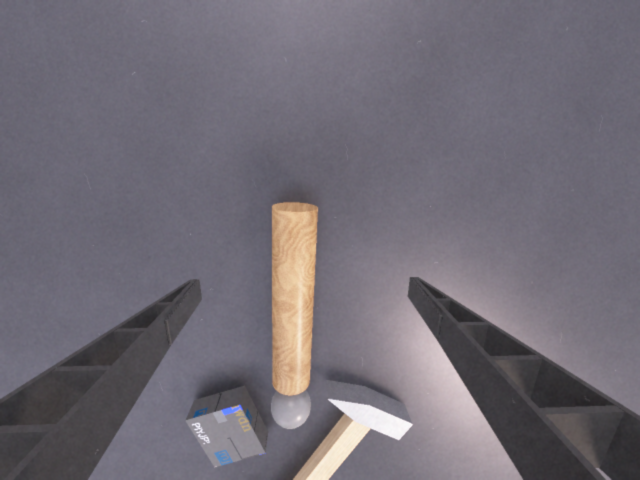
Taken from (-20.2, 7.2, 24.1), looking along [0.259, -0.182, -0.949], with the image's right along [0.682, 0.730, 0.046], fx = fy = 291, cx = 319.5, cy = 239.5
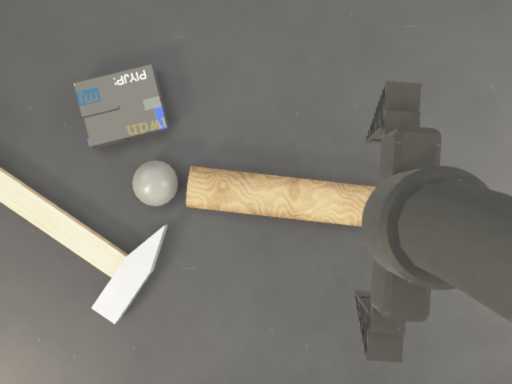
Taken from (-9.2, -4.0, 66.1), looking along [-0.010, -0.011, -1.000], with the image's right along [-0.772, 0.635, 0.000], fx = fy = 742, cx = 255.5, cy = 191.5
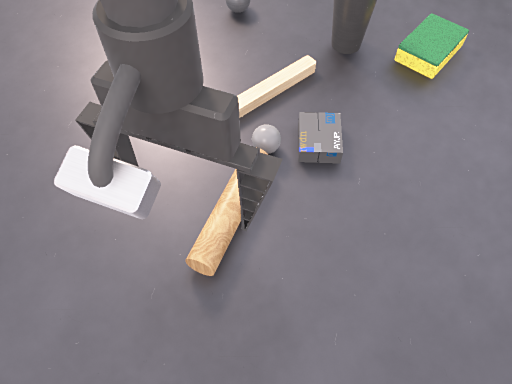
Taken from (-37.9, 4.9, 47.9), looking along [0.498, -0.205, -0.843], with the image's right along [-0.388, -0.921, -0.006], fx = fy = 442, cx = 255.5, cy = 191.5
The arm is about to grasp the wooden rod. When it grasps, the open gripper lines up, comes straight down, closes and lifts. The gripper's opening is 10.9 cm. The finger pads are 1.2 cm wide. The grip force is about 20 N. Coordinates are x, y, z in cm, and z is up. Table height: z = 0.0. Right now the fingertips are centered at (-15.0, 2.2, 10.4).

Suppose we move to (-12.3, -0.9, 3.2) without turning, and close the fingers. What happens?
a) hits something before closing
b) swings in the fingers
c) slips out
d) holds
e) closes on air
c

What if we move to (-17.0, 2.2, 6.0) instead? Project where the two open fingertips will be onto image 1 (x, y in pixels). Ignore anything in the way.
(199, 237) and (367, 236)

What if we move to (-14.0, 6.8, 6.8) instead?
(282, 226) and (455, 225)

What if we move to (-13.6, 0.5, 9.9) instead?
(204, 321) and (397, 317)

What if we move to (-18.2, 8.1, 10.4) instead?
(229, 163) and (464, 164)
